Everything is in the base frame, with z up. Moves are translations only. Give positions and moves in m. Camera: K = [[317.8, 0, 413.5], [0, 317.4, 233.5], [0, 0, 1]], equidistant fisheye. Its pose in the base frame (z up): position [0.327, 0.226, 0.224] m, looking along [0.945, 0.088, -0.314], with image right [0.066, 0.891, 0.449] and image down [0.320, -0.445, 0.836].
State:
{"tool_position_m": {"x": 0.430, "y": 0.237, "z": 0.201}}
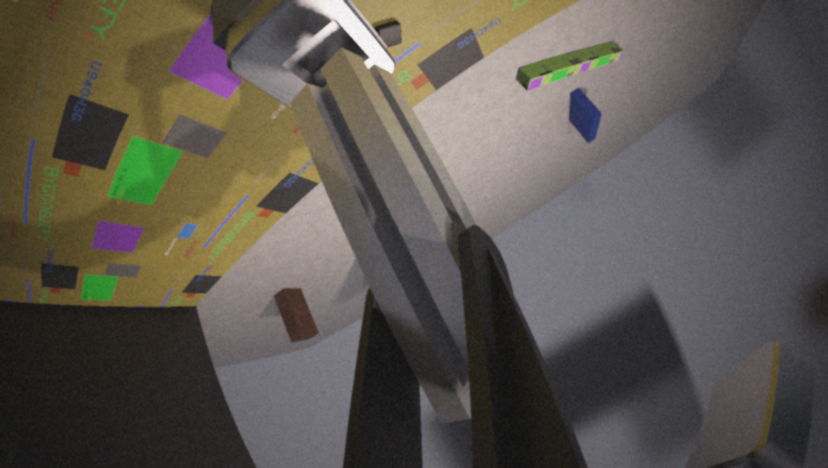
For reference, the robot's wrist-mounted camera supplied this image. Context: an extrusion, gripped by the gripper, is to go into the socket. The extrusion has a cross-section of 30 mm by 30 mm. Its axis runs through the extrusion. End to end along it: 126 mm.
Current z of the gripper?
0.201 m
